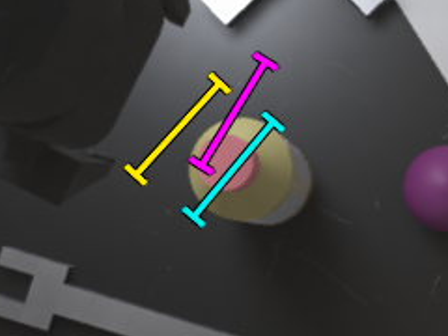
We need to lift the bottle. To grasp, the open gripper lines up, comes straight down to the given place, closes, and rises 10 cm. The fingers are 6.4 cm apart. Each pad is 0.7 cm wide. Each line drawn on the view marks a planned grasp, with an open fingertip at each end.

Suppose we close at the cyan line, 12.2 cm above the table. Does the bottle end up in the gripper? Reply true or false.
true
